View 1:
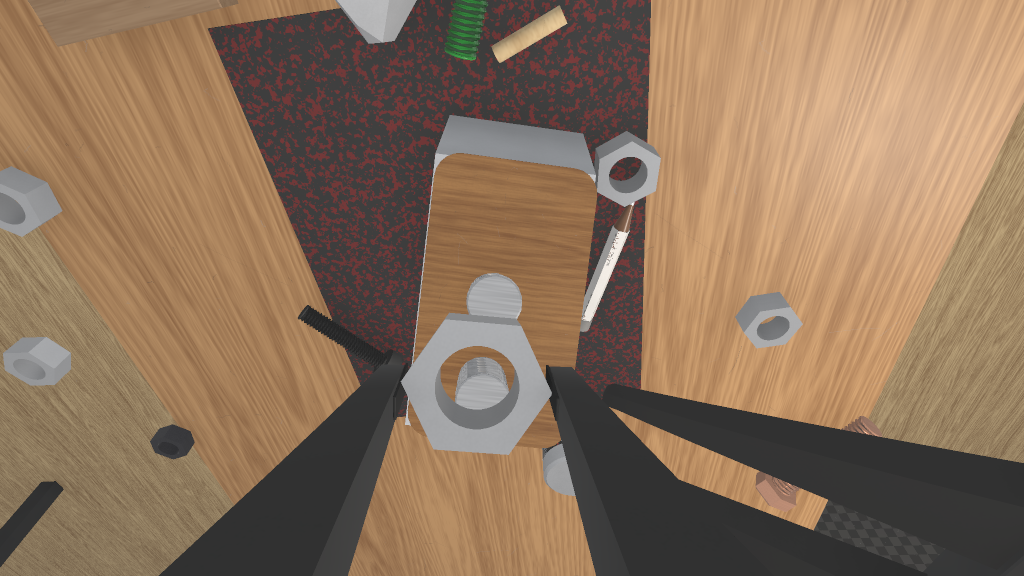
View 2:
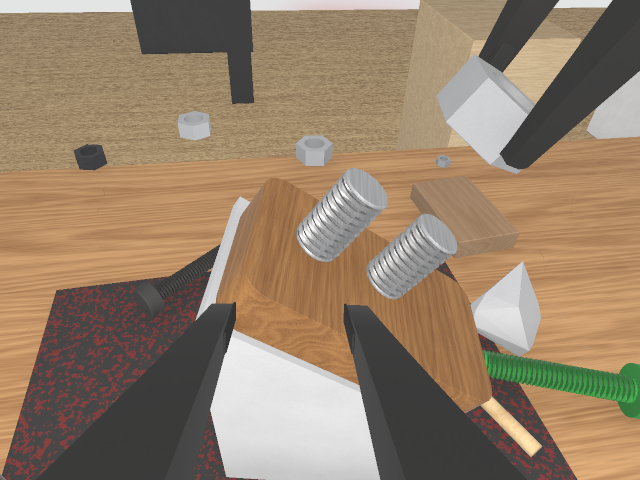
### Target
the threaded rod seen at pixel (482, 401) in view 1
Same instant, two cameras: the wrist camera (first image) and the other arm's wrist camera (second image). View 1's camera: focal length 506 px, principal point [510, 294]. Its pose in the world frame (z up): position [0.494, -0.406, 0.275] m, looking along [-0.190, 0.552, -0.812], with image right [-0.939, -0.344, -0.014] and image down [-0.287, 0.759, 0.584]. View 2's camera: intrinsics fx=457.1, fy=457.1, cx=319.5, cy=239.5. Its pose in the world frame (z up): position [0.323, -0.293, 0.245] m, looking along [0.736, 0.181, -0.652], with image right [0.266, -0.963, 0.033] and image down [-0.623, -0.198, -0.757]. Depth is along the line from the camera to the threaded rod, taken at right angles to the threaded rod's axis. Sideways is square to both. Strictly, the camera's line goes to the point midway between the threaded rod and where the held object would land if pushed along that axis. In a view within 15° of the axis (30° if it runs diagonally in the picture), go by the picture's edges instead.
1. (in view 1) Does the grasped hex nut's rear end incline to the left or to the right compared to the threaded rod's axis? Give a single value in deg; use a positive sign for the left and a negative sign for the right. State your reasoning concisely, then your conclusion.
Leading end at [477, 372]
10 mm back along its center line: [477, 381]
If it were straight, that would be at [477, 381]
The difference has a component of 0.0 px to the right
At about 3.89 px/mm, that's 0.0 / 3.89 = 0.0 mm
Its rear end leans asin(0.0 / 10) = 0° that way
=> 0

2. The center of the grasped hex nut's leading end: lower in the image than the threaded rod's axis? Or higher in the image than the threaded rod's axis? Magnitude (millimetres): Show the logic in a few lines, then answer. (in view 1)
Leading end at [477, 372], threaded rod at [482, 401]
Gap along the axis ≈ 35.3 mm
Pushed straight on, it lands at [478, 351]
Its miss has a component of 50.0 px toward the top of the picture
Scale that way ≈ 2.84 px/mm
Offset = 50.0 / 2.84 = 17.6 mm
=> 17.6 mm higher
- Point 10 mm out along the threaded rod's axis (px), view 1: [482, 409]
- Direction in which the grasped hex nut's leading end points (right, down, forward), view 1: [-0.06, -0.06, 1.00]
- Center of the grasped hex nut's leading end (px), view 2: [475, 135]
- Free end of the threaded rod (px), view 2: [368, 186]
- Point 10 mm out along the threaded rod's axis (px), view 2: [386, 167]
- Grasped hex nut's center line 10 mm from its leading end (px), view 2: [499, 112]
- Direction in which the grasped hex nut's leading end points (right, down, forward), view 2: [-0.57, 0.61, 0.56]
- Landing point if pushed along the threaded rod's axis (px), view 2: [404, 204]
